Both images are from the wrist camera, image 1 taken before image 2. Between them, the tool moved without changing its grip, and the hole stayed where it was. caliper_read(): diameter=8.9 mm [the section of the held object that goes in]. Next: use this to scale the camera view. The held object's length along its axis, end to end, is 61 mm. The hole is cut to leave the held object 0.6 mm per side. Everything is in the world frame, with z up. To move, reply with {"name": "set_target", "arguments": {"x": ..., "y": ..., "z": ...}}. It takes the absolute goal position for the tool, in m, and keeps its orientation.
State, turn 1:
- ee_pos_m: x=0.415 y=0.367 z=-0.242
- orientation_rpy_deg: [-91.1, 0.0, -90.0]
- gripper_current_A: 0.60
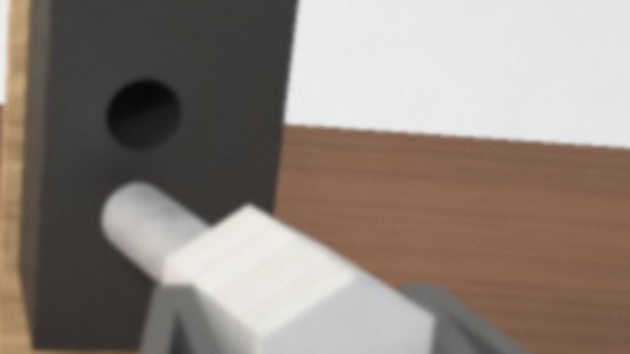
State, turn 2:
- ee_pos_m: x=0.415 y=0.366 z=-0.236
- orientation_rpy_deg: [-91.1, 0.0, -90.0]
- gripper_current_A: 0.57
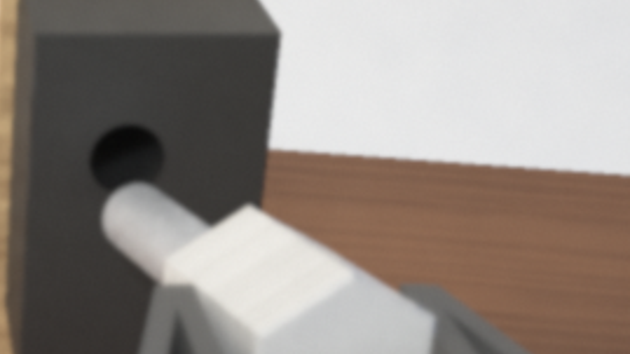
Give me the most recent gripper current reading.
0.57 A
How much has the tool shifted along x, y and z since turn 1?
x=0.000 y=-0.001 z=0.006
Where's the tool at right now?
x=0.415 y=0.366 z=-0.236
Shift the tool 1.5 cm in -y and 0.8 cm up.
{"name": "set_target", "arguments": {"x": 0.415, "y": 0.351, "z": -0.228}}
